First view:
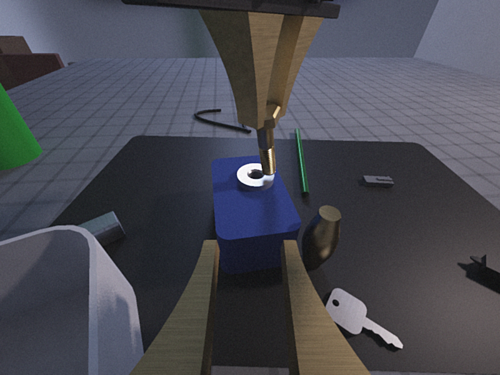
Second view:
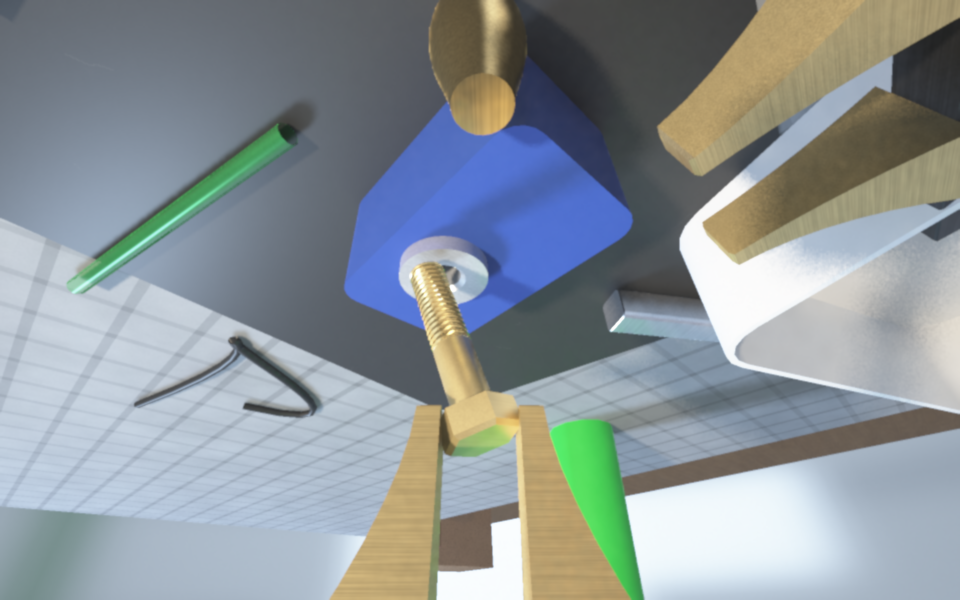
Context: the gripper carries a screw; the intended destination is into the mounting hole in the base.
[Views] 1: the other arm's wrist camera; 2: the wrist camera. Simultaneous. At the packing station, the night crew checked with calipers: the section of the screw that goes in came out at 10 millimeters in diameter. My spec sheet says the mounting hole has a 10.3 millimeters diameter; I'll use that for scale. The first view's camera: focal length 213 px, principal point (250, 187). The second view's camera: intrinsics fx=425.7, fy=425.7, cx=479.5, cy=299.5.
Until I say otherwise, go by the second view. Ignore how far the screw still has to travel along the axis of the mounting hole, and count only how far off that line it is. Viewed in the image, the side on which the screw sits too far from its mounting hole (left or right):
Left
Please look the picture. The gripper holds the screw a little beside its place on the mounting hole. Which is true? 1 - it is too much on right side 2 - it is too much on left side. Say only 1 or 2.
2
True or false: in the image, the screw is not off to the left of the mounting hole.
False
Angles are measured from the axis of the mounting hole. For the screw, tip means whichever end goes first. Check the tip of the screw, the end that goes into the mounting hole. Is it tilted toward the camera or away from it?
Away from it
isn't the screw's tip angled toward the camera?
no
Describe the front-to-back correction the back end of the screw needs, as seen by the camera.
Leaning away from the camera
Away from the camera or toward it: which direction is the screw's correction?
Away from the camera.
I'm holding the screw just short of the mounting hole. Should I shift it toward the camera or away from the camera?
I should shift it away from the camera.
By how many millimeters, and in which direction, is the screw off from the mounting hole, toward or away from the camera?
7.6 mm toward the camera
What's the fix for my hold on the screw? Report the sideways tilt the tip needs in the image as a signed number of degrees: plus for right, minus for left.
16°
